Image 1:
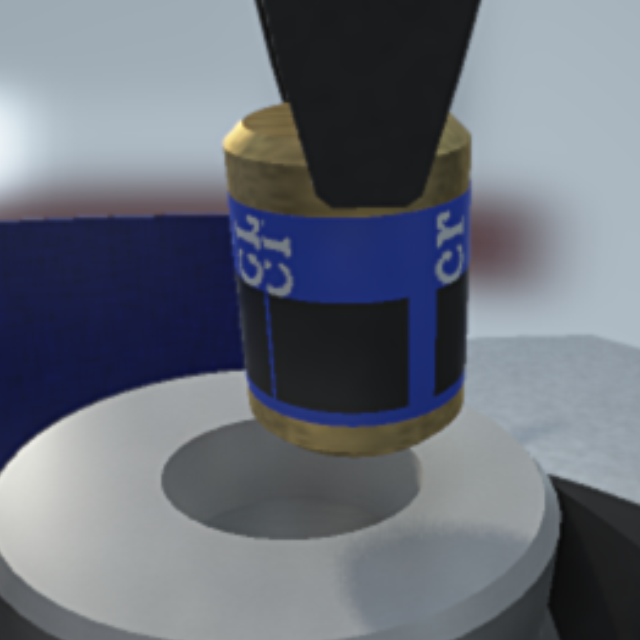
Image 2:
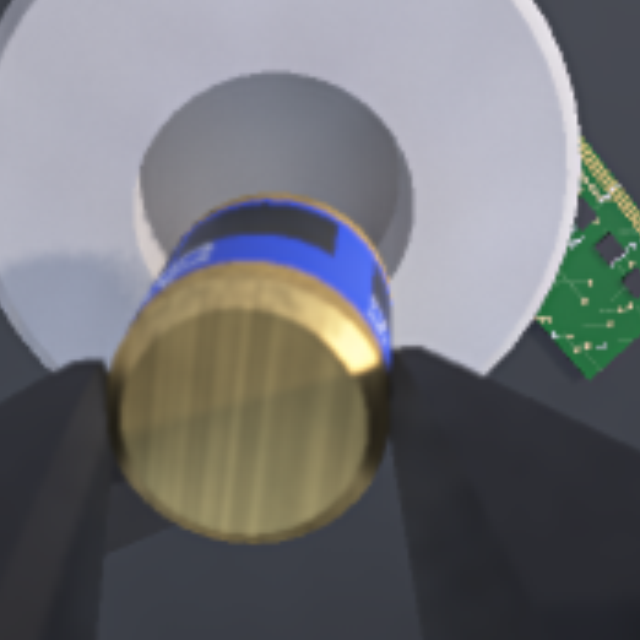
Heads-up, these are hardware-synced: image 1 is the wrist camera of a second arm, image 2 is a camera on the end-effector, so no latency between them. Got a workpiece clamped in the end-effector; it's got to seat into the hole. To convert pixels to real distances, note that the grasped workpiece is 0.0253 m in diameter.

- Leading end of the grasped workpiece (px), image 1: (356, 407)
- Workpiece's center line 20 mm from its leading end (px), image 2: (259, 364)
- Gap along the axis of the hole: 8.1 mm
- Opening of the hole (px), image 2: (274, 210)
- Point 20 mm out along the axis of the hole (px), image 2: (281, 268)

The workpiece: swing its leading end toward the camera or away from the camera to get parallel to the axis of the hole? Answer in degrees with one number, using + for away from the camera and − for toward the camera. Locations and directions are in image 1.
-7

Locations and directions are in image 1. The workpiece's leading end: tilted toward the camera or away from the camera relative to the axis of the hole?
Away
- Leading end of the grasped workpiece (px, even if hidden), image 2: (277, 300)
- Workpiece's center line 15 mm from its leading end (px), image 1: (353, 290)
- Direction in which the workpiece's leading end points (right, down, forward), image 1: [0.08, 0.81, 0.59]
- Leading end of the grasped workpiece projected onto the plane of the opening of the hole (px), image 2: (274, 275)
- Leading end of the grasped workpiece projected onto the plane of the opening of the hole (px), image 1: (355, 468)
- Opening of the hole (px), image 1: (292, 469)

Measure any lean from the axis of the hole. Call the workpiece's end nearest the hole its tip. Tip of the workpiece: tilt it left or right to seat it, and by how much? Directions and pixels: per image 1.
Left by 2°
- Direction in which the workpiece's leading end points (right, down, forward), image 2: [0.13, -0.35, 0.93]

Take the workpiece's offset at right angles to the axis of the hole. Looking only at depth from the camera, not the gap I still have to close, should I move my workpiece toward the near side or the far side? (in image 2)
Toward the near side.

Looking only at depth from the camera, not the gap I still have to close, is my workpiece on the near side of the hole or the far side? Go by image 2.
It's on the far side.
